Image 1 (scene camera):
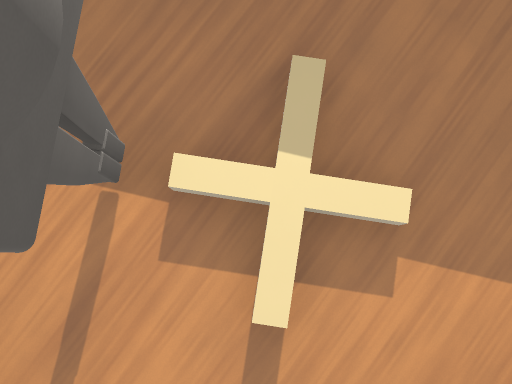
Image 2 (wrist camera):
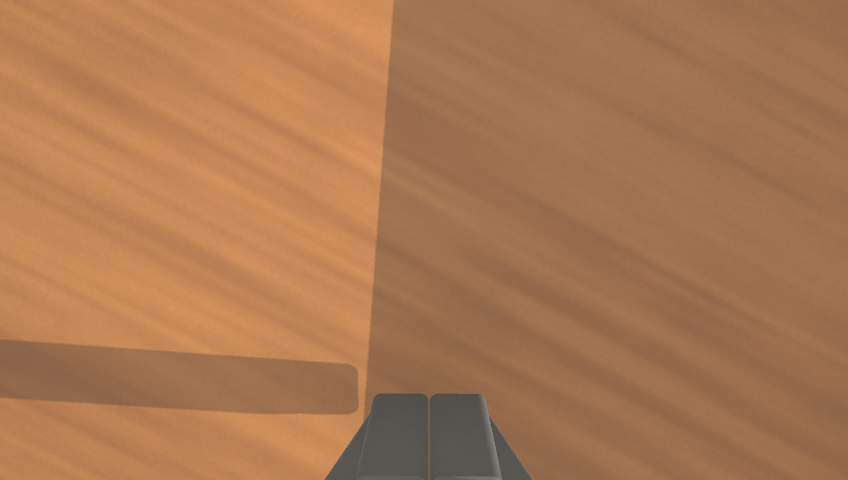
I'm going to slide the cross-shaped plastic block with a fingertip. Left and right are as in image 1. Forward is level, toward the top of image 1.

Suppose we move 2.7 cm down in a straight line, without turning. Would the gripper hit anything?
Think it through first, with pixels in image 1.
Path of the gripper's tip: (112, 161) to (124, 170)
Height above the table: 1.2 cm to -1.6 cm
After 1.3 cm, a finger hits the table at (114, 146).
Answer: Yes
